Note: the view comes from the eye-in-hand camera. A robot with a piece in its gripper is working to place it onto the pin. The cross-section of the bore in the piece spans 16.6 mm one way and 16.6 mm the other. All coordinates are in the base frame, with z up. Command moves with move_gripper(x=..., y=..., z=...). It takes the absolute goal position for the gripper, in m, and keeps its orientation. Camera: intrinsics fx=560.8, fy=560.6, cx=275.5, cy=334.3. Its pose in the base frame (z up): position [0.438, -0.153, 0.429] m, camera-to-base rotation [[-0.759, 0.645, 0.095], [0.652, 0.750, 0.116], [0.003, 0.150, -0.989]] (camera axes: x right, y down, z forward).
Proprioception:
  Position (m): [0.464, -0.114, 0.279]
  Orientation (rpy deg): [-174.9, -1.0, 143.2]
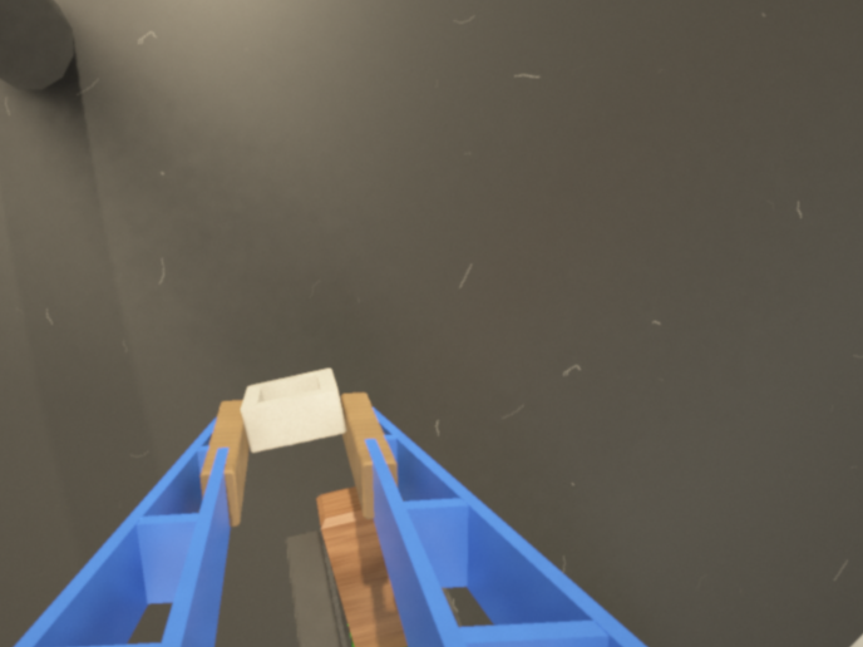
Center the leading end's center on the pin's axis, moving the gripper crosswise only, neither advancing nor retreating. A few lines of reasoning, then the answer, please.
Now at [0.464, -0.114, 0.279]
Move by [-0.006, 0.003, -0.002]
x: 0.464 - 0.006 = 0.458
y: -0.114 + 0.003 = -0.111
z: 0.279 - 0.002 = 0.277
Answer: move_gripper(x=0.458, y=-0.111, z=0.277)

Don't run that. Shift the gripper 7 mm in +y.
move_gripper(x=0.464, y=-0.107, z=0.279)
